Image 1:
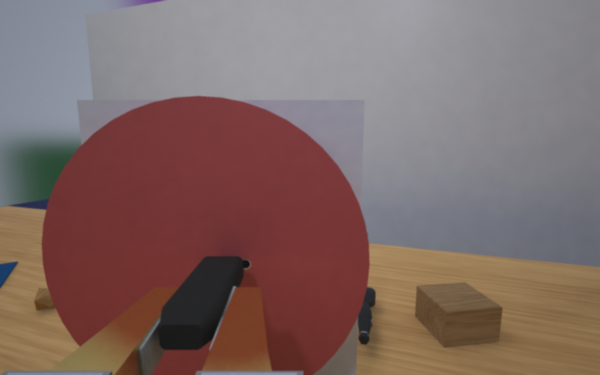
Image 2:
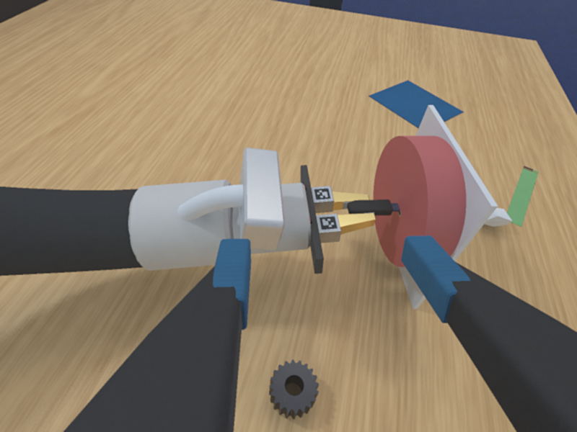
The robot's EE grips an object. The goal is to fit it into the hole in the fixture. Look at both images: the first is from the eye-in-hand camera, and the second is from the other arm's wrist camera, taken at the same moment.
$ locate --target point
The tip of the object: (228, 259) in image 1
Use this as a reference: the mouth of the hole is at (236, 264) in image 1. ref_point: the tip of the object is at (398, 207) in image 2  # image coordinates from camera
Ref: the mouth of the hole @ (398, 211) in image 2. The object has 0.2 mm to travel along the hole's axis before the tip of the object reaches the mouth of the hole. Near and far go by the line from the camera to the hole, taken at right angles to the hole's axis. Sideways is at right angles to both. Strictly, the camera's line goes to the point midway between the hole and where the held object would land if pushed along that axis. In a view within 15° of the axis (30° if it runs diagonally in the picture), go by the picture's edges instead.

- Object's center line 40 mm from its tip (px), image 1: (183, 333)
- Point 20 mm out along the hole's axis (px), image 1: (221, 293)
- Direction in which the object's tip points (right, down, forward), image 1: [0.00, -0.14, 0.99]
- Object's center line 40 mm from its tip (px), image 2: (350, 208)
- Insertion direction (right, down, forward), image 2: [0.99, -0.03, 0.10]
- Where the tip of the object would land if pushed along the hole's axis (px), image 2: (398, 207)
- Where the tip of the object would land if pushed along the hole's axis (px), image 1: (228, 259)

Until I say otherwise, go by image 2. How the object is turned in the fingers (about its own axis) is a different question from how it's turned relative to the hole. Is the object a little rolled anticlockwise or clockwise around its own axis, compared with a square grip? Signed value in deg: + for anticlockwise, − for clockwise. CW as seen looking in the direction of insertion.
0

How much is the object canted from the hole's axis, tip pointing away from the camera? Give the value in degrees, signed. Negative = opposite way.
0

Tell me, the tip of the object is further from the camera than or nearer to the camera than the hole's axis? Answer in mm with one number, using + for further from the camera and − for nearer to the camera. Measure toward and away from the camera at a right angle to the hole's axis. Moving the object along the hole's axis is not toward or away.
0.5

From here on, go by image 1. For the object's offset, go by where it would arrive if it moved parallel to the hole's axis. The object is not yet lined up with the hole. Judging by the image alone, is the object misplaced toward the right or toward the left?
Toward the left

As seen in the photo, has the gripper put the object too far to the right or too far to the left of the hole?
It has put it too far to the left.
